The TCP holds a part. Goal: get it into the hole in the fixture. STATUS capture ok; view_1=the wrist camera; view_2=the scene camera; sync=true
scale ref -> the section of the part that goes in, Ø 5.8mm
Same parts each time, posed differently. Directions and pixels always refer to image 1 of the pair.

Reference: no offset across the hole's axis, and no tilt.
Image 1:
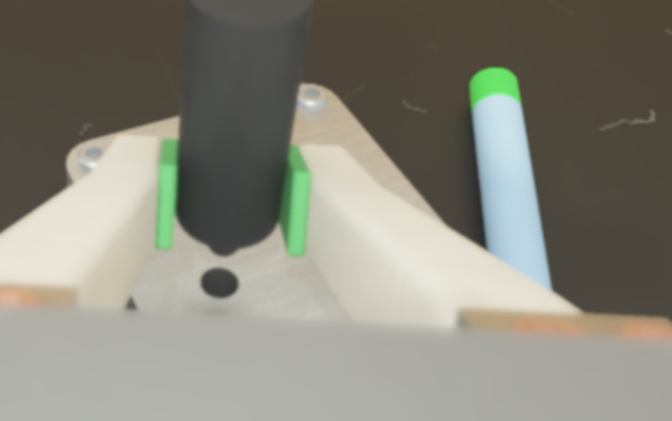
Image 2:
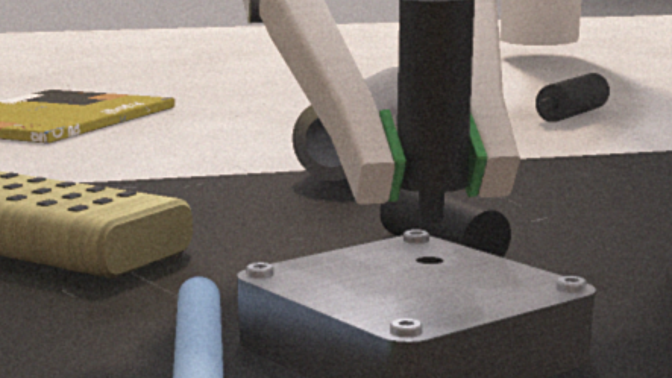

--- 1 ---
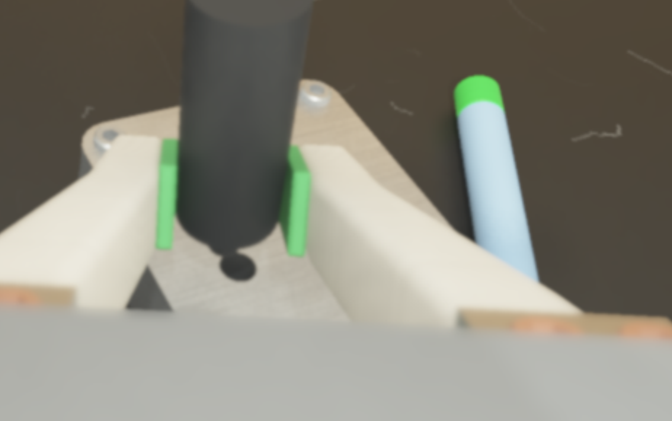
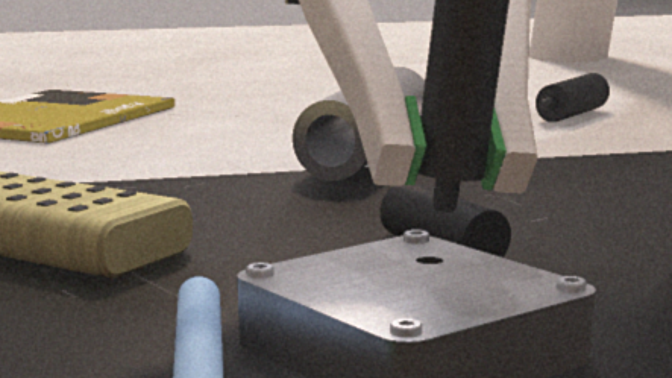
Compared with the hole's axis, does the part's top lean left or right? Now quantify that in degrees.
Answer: left, 6°

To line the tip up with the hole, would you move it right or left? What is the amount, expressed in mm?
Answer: right, 3.3 mm

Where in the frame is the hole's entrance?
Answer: (238, 266)

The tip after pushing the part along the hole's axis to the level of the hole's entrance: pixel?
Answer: (212, 287)

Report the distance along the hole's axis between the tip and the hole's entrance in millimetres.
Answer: 10.6 mm

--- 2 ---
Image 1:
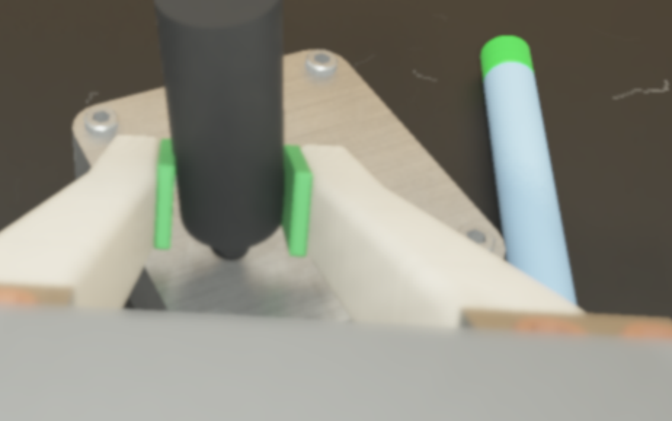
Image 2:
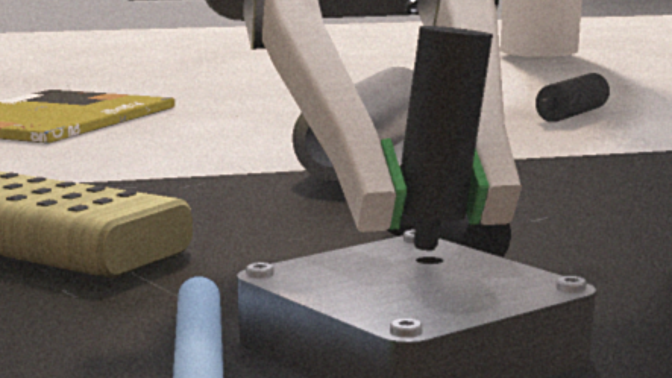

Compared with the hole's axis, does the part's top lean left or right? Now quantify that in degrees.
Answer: left, 7°

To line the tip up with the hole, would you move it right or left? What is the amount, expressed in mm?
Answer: left, 0.8 mm

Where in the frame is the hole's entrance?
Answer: (229, 244)

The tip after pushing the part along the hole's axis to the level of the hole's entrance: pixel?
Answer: (233, 255)

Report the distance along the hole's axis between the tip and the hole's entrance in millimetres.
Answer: 2.3 mm

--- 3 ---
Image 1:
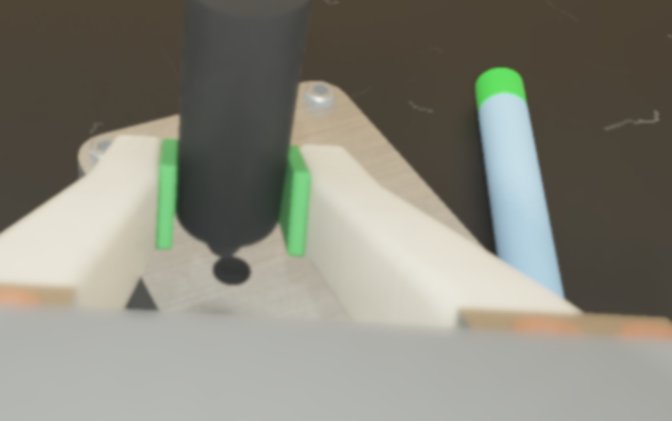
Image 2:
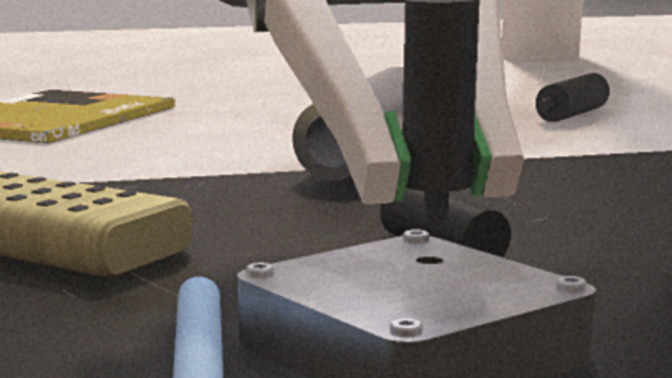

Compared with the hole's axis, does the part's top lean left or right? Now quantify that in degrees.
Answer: 0°

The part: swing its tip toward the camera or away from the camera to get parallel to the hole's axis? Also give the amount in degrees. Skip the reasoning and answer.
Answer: 0°

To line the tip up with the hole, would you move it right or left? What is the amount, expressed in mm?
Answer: right, 1.8 mm

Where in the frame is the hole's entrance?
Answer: (231, 270)

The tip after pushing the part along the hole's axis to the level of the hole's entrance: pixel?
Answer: (219, 282)

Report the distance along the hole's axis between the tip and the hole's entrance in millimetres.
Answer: 8.7 mm
